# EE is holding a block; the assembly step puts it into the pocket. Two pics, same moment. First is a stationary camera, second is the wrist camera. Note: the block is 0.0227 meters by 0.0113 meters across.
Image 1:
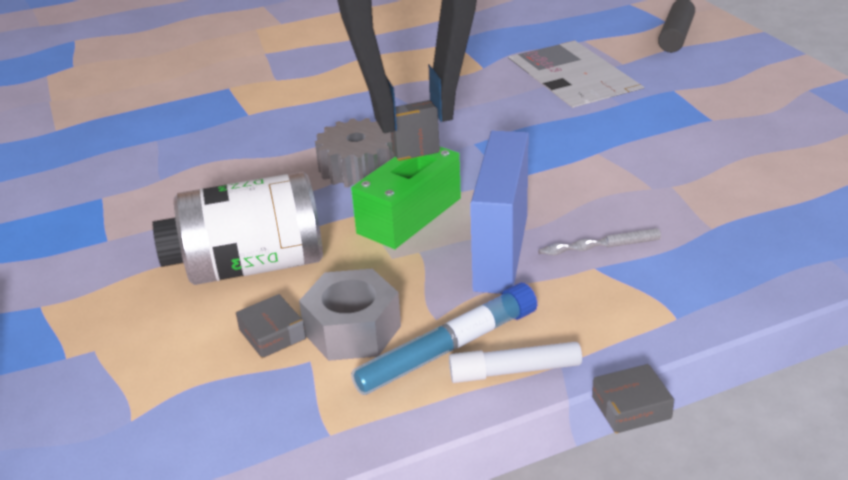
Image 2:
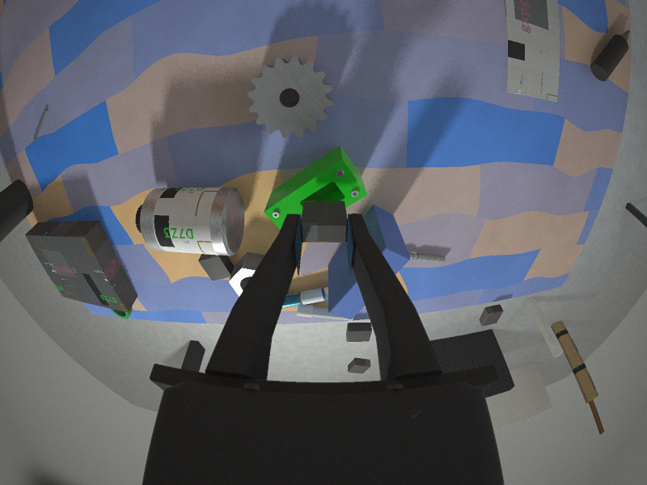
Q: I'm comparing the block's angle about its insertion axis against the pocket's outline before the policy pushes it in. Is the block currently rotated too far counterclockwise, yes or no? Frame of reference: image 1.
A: No.

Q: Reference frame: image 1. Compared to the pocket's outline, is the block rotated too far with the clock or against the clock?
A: with

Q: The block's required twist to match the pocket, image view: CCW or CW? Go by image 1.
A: CCW

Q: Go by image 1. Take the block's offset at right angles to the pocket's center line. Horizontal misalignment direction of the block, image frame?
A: right

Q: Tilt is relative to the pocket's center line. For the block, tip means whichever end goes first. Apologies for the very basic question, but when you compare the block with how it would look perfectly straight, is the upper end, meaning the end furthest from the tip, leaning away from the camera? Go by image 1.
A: Yes

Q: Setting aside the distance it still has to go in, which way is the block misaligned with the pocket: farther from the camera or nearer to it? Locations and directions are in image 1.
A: Nearer

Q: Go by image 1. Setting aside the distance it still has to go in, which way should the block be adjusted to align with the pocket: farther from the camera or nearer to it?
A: Farther

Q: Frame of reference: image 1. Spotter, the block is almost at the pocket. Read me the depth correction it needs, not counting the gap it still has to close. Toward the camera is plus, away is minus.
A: -1.3 mm
